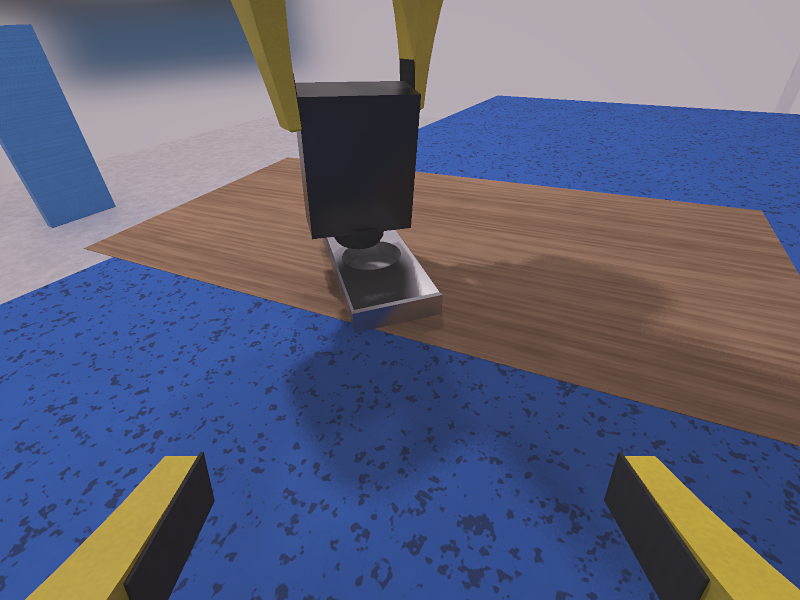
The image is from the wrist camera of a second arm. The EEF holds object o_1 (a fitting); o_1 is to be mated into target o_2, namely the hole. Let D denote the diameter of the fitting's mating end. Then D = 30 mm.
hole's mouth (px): [371, 254]

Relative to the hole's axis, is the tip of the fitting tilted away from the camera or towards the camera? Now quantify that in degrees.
away, 5 degrees
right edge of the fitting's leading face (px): [380, 236]
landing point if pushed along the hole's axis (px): [359, 246]
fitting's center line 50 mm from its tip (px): [356, 152]
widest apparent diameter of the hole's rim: 59 px
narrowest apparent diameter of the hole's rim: 28 px
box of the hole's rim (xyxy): [342, 241, 400, 269]
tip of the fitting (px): [358, 236]

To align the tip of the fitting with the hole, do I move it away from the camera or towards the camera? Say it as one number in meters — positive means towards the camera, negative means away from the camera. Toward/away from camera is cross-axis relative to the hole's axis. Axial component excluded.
0.0111

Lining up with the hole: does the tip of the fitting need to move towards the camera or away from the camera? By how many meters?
towards, 0.0111 m
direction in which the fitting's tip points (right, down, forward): [-0.05, 0.76, 0.65]
